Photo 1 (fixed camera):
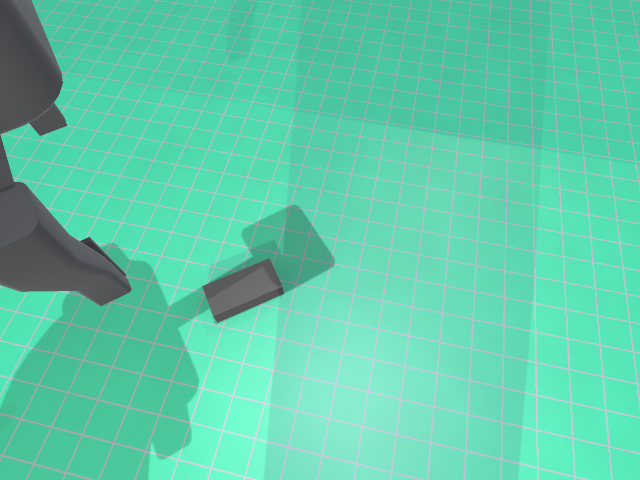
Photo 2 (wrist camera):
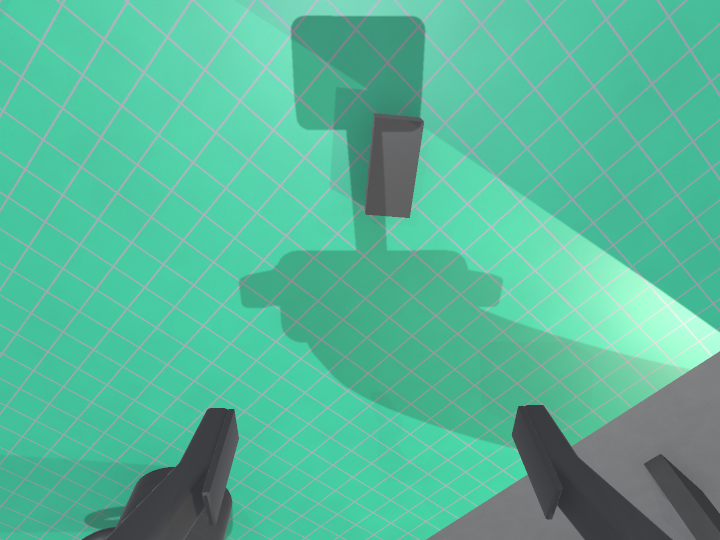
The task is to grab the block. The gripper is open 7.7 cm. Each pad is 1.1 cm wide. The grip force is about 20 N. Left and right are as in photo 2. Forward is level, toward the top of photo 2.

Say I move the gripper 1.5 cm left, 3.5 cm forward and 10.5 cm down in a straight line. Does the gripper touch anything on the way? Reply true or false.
false
